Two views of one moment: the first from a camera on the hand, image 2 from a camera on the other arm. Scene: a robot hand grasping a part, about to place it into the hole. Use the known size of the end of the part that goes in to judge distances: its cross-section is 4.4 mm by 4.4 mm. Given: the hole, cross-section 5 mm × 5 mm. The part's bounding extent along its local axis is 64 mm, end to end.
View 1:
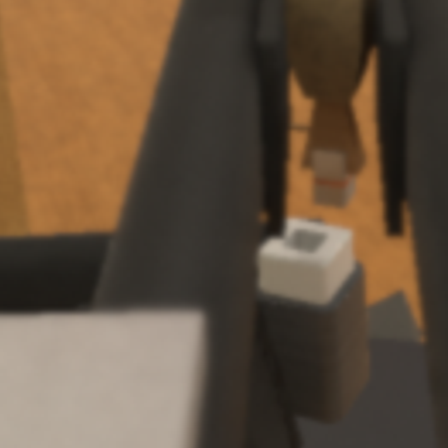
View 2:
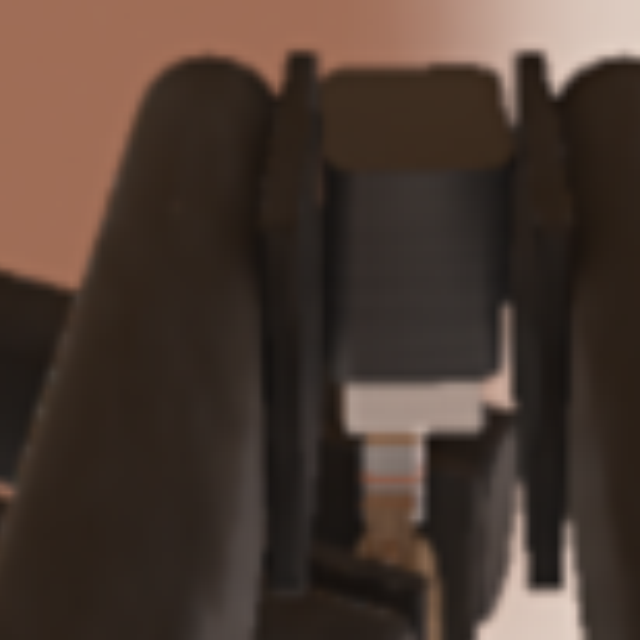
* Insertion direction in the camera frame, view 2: [0.02, -0.81, -0.59]
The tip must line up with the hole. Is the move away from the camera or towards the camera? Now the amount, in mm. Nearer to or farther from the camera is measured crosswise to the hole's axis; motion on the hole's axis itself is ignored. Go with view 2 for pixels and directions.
Towards, 4.9 mm
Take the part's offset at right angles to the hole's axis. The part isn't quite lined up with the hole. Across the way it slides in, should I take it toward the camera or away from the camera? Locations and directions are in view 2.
toward
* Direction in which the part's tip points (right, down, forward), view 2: [0.02, -0.79, -0.62]
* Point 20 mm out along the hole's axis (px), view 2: [406, 586]
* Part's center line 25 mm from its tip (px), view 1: [330, 16]
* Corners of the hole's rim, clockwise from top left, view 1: [296, 227], [330, 234], [314, 253], [279, 246]
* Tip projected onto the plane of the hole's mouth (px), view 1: [337, 250]
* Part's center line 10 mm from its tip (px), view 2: [392, 518]
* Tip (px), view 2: [394, 426]
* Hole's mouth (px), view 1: [305, 240]
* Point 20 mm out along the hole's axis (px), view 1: [296, 103]
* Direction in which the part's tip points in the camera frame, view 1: [0.02, 0.91, 0.41]
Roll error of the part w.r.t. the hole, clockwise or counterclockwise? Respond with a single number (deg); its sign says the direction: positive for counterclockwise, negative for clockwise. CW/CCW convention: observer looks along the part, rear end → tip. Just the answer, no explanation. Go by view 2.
7
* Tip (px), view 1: [334, 198]
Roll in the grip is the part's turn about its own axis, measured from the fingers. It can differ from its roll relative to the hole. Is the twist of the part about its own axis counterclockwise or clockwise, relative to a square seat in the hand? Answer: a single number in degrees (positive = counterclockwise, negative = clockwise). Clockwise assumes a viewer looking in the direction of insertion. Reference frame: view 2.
-18
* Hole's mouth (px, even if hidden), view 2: [410, 390]
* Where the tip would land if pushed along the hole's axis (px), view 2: [395, 347]
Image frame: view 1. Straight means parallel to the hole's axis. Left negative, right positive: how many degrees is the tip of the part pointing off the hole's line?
-2°
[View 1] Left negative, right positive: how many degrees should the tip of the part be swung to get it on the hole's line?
2°
